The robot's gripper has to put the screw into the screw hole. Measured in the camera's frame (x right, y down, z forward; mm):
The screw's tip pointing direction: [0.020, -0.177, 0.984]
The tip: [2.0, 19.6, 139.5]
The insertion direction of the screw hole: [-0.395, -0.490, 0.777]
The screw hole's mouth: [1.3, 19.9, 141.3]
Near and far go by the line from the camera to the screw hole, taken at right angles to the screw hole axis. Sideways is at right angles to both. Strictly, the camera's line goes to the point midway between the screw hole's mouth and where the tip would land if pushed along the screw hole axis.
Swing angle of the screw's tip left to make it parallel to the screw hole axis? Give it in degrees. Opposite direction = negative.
11

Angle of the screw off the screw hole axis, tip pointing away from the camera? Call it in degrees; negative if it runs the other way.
31

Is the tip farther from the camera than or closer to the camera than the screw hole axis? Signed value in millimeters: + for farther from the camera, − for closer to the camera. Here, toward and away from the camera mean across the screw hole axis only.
-1.1

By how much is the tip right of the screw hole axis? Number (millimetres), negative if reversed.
0.6
